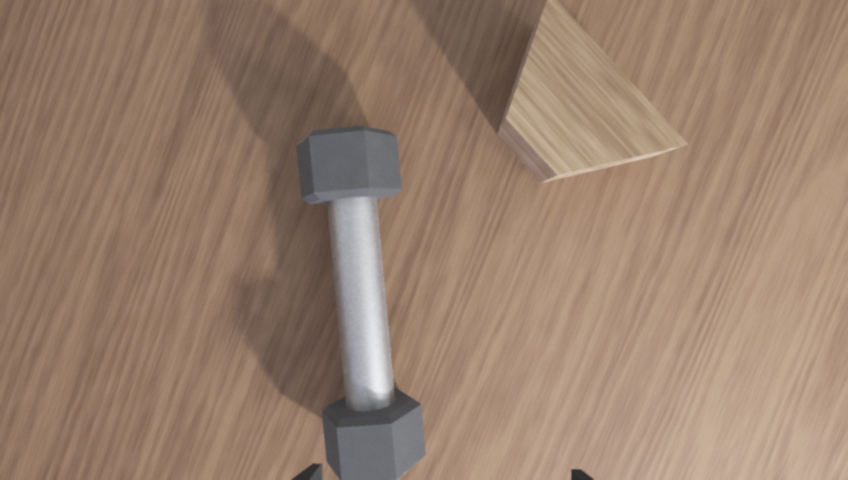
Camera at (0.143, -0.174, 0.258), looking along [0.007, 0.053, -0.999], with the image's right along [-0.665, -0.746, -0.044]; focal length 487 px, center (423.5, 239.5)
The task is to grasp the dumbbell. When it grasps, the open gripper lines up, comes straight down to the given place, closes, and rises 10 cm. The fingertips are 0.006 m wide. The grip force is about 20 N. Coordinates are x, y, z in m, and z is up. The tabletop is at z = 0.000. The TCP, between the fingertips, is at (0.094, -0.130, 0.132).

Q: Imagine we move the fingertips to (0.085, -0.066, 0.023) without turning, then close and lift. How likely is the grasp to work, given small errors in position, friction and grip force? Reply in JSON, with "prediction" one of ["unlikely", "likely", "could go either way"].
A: {"prediction": "unlikely"}
